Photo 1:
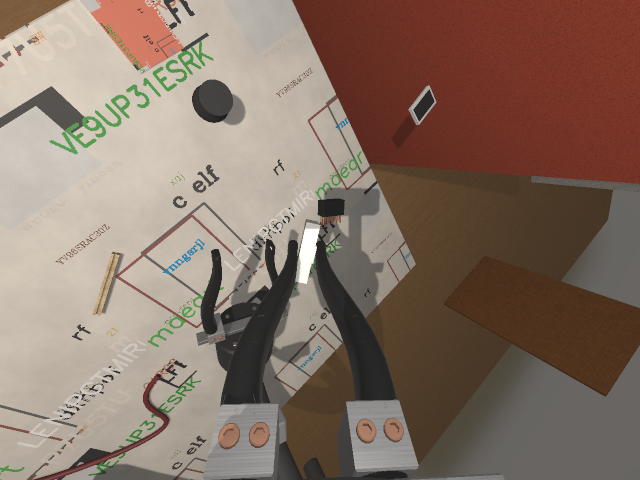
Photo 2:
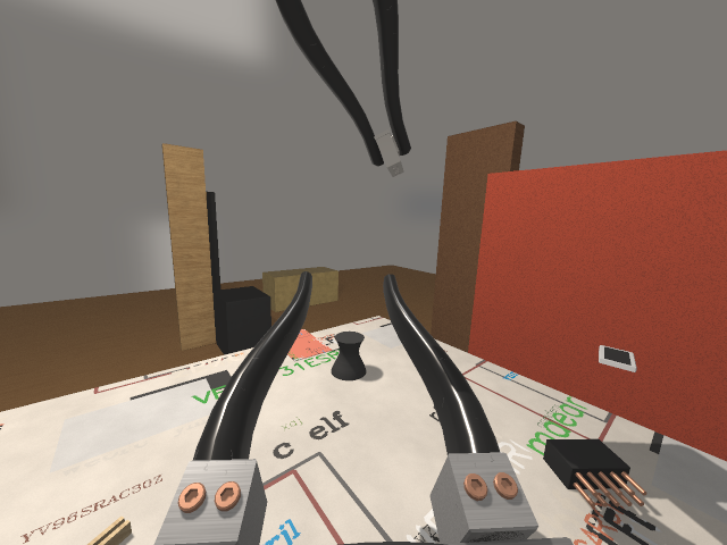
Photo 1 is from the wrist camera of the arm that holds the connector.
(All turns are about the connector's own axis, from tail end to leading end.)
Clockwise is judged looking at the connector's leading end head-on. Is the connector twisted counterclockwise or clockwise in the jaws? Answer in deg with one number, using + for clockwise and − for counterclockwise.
-10

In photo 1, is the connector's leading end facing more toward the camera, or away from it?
Away
